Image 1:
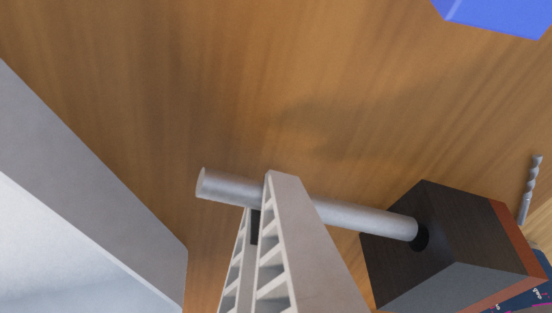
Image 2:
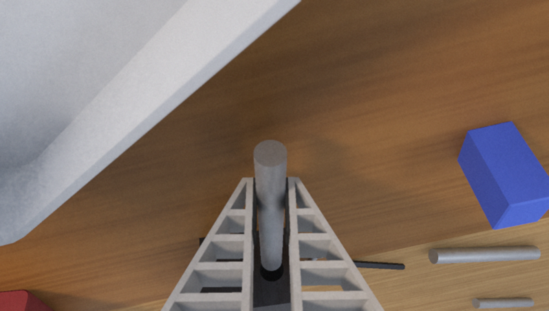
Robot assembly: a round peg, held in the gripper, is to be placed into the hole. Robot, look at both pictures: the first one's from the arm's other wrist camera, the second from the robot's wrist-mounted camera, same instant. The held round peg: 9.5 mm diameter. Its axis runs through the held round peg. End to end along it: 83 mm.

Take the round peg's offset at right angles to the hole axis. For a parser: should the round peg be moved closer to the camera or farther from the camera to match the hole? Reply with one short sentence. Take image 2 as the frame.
It should be moved closer to the camera.
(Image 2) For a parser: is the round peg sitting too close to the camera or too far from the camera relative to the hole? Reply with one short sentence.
It is too far from the camera.
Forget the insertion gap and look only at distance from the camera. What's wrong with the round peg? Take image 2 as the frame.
Too far from the camera.
